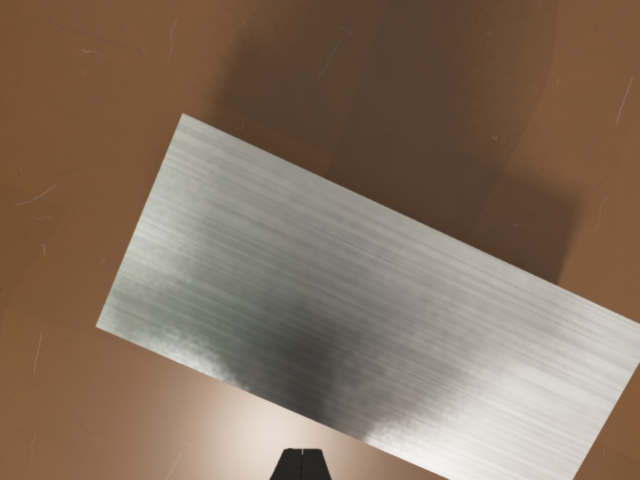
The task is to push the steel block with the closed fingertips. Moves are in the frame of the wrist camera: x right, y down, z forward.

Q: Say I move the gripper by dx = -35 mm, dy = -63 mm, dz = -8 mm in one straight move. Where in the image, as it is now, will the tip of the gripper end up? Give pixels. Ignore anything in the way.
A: (176, 242)

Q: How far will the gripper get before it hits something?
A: About 22 mm
